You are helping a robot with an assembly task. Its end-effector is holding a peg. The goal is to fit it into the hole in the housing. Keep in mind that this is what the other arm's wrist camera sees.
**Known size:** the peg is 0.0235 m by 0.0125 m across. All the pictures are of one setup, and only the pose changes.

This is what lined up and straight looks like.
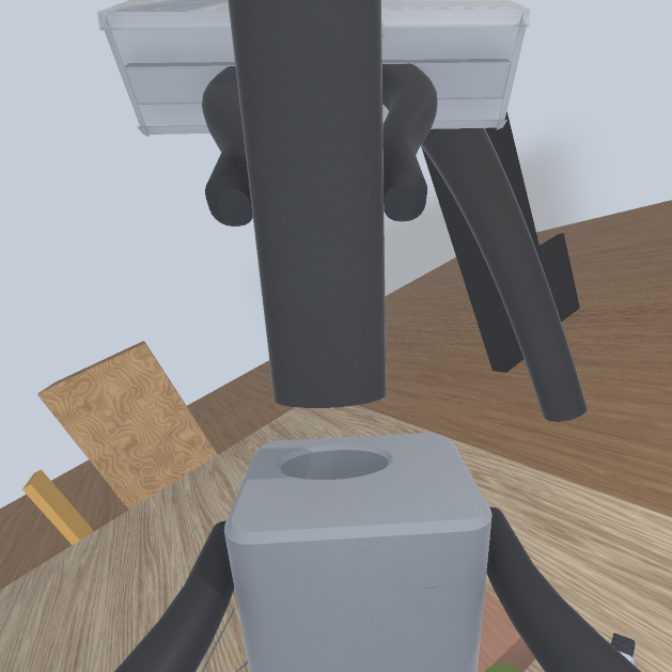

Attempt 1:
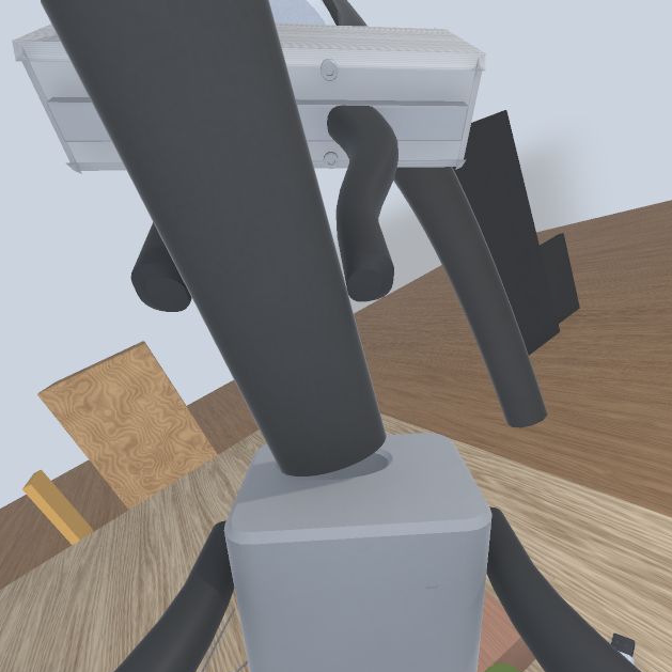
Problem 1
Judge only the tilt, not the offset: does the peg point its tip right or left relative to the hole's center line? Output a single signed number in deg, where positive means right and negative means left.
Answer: +13

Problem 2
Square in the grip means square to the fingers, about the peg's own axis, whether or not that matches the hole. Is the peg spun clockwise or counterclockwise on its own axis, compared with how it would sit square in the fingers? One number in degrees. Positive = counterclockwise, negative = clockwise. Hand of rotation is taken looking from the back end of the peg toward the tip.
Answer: +2

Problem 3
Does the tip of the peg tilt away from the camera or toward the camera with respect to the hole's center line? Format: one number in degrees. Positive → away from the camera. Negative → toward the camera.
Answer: +14

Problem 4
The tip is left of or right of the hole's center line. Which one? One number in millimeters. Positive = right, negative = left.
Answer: -0.3

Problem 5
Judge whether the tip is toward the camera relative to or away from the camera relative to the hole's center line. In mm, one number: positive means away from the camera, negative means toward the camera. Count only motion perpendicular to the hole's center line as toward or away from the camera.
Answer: -3.2
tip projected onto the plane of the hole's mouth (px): (333, 468)
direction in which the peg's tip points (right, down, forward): [0.22, 0.80, 0.56]
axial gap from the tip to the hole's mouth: 4.5 mm

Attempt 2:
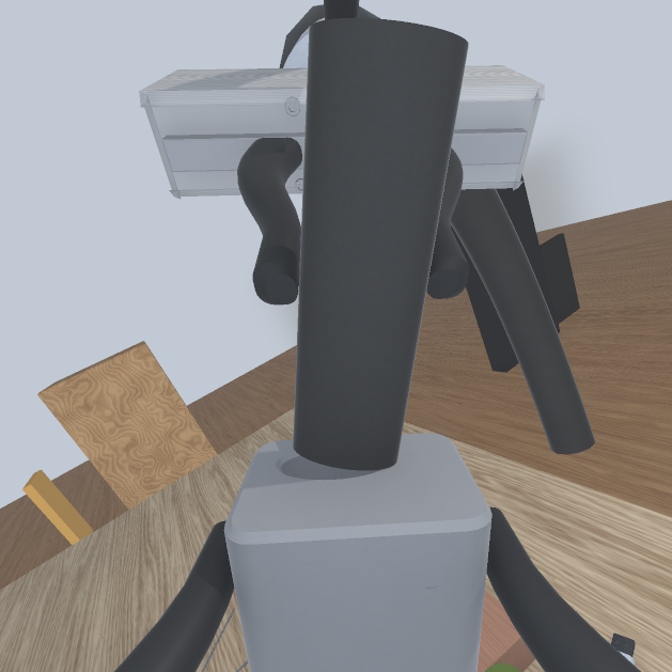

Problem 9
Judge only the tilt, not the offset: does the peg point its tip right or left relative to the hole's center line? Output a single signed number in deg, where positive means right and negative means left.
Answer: -7

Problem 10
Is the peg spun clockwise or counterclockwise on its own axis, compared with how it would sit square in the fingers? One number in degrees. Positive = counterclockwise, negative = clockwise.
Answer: -10

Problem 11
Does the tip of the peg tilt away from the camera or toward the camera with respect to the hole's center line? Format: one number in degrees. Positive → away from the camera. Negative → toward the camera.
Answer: +6

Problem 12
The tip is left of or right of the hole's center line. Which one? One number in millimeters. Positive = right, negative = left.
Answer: +2.4

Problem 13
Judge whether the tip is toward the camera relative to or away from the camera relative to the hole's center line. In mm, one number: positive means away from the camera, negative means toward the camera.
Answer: +0.2
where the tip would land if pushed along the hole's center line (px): (345, 459)
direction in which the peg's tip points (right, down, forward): [-0.11, 0.90, 0.41]
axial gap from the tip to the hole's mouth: 1.9 mm

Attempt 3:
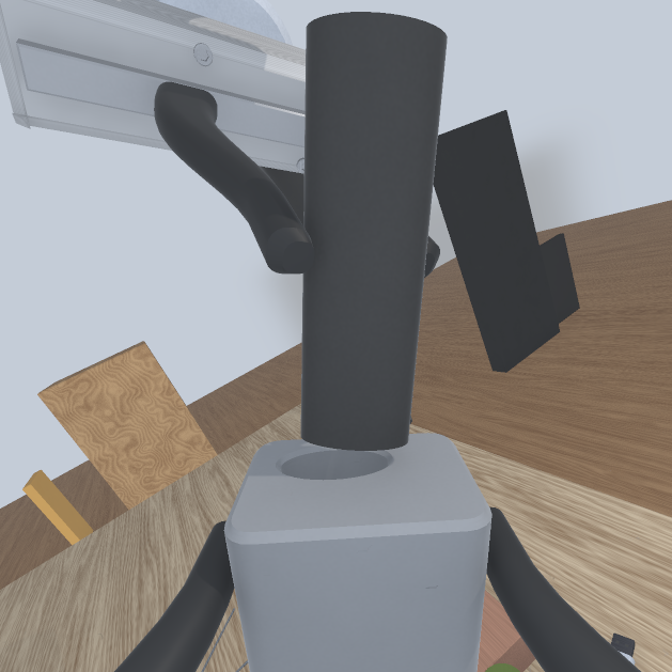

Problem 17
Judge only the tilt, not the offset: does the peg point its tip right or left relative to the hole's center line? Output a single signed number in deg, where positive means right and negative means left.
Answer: -5

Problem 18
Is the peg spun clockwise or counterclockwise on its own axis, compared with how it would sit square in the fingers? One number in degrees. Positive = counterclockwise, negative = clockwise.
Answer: -28

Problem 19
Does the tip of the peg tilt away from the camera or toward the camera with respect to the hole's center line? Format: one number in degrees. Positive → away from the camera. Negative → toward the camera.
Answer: -3

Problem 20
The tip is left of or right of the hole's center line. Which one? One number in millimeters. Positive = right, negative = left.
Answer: +4.7

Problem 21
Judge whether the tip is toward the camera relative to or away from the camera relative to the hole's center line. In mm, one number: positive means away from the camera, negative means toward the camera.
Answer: -0.4
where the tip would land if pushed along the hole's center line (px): (355, 460)
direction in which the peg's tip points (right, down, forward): [-0.06, 0.96, 0.28]
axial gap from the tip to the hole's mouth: 5.6 mm

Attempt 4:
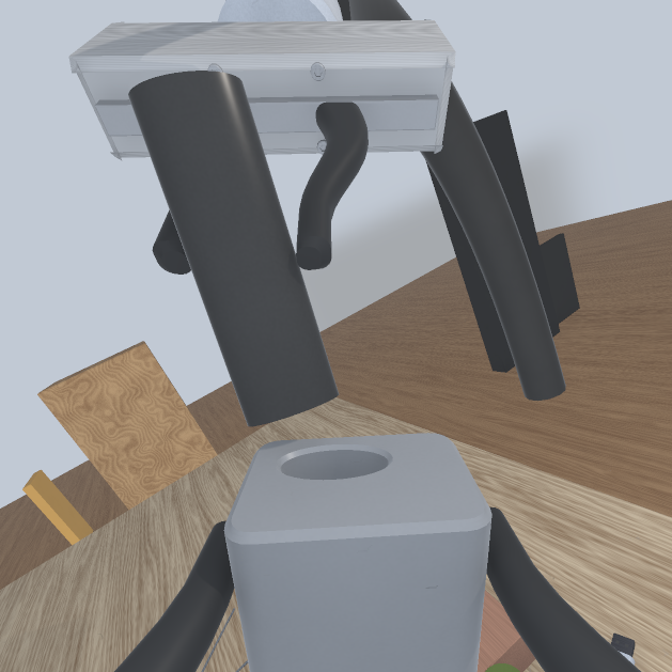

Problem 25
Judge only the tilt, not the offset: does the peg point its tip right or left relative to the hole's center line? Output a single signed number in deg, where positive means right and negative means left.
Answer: +13

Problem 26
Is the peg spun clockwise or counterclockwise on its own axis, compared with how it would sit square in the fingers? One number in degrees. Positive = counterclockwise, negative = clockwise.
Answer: +17

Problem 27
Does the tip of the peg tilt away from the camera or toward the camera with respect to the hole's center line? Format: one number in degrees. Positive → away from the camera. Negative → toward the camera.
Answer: -10

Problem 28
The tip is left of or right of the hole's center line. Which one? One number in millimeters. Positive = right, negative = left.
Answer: -8.2

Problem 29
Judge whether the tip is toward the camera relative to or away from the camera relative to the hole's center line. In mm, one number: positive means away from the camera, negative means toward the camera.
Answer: +14.1
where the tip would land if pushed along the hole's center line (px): (297, 435)
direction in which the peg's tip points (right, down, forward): [0.28, 0.94, 0.19]
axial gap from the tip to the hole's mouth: 7.3 mm

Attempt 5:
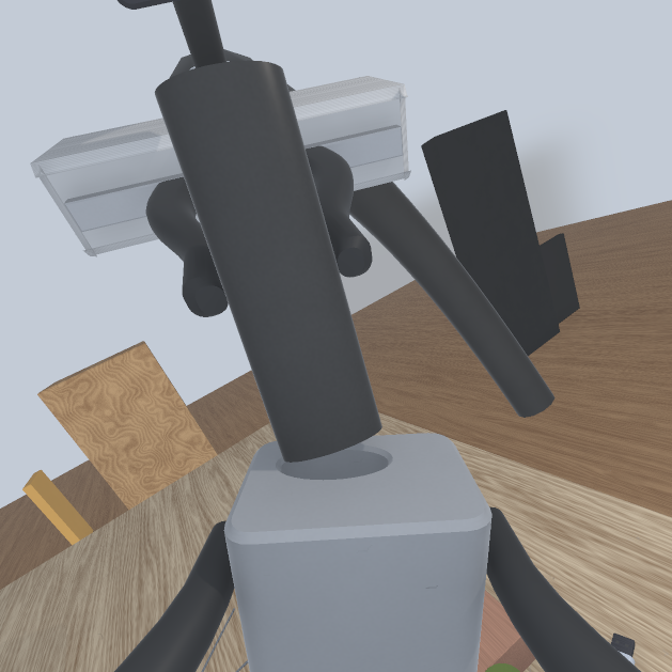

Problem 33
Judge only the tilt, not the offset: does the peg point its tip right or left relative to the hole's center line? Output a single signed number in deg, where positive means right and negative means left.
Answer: +13

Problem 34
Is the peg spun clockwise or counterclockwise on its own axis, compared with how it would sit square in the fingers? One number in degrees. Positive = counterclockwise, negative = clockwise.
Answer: +2

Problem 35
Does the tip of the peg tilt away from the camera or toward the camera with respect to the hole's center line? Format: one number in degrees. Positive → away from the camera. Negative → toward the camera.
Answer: -7

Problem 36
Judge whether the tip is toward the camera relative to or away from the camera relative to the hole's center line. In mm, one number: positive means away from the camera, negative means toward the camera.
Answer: +2.7
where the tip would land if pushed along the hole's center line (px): (334, 454)
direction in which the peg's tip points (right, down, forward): [0.26, 0.93, 0.24]
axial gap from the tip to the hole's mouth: 3.2 mm

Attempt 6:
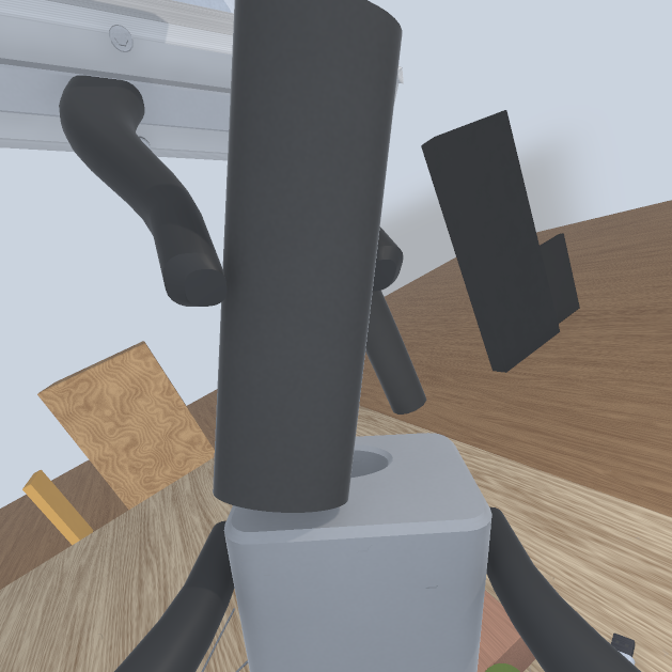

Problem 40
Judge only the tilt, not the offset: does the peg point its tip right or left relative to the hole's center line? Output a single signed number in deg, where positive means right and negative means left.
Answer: -10

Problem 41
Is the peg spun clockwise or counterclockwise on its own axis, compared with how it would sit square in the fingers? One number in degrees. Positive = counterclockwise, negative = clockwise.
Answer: -22

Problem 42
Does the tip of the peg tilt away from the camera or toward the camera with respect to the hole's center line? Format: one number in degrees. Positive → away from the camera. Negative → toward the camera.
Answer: -7

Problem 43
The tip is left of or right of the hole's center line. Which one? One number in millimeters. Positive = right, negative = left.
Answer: -10.7

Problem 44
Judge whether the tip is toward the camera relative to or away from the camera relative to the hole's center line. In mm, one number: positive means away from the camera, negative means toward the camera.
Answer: -16.6
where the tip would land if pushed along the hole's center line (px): (284, 514)
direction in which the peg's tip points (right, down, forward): [-0.11, 0.98, 0.19]
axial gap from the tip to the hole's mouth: 4.3 mm

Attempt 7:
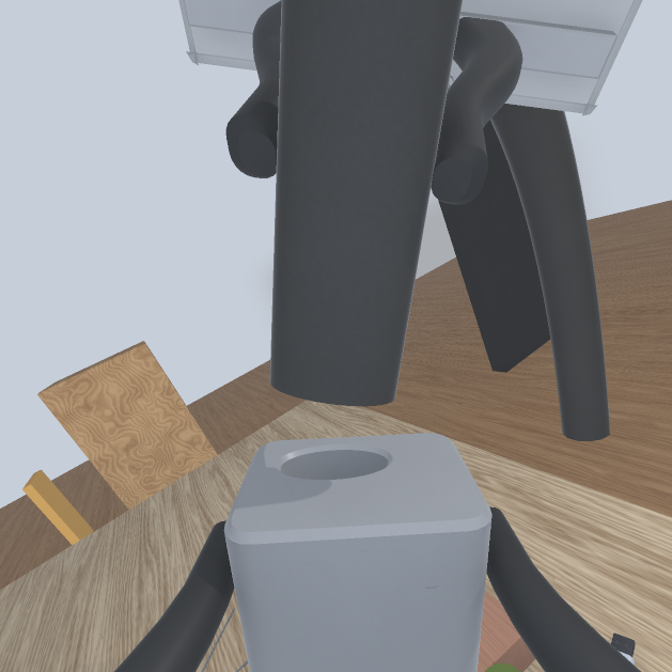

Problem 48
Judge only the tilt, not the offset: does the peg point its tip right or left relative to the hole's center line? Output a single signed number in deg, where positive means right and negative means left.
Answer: -8

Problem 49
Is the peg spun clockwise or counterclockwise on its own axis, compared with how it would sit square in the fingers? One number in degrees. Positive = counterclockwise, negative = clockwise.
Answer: 0

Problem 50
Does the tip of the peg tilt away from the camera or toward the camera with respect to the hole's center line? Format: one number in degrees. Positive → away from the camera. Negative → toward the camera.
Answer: +5

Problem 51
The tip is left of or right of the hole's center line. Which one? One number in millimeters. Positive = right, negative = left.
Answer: +0.5

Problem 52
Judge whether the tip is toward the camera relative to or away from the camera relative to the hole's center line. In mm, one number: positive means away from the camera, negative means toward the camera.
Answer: -8.2
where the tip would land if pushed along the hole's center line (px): (338, 481)
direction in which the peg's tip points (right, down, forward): [-0.12, 0.91, 0.39]
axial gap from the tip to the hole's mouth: 20.0 mm
